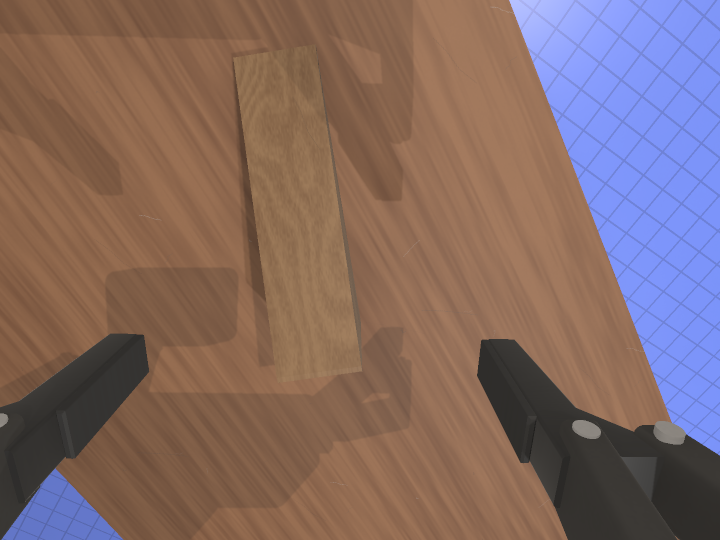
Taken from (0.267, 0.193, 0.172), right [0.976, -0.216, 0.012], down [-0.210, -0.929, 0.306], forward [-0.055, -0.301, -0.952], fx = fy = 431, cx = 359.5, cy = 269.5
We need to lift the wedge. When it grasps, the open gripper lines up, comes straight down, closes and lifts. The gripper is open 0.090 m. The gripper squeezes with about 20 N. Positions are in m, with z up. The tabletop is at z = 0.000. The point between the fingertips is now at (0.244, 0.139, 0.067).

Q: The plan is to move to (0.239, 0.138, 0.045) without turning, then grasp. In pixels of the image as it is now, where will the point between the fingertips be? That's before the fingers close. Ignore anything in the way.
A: (306, 326)

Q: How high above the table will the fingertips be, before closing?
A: 0.045 m

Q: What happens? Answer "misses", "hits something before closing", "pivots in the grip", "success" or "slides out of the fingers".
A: misses

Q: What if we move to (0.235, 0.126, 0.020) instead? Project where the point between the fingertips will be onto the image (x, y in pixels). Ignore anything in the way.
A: (311, 328)

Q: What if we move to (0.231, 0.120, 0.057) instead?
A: (292, 402)

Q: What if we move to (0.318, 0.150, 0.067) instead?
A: (585, 258)

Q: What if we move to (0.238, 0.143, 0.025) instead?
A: (305, 292)

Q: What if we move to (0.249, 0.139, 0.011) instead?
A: (339, 283)

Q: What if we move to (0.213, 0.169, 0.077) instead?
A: (148, 292)

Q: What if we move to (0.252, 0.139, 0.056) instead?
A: (346, 331)
